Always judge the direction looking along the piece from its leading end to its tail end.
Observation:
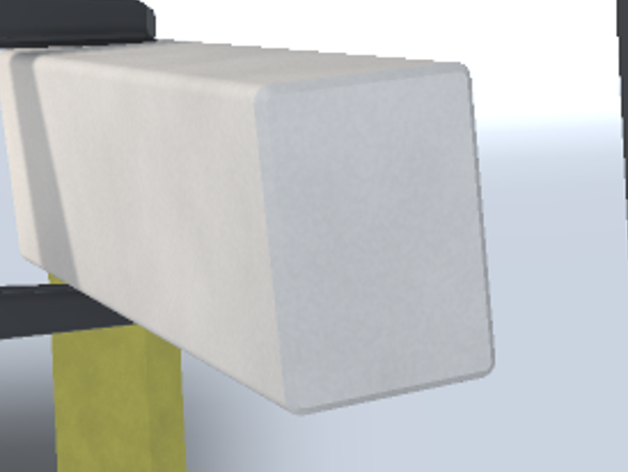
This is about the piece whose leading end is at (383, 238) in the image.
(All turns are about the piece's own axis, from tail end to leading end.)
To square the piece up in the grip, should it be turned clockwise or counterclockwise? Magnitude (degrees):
7 degrees clockwise
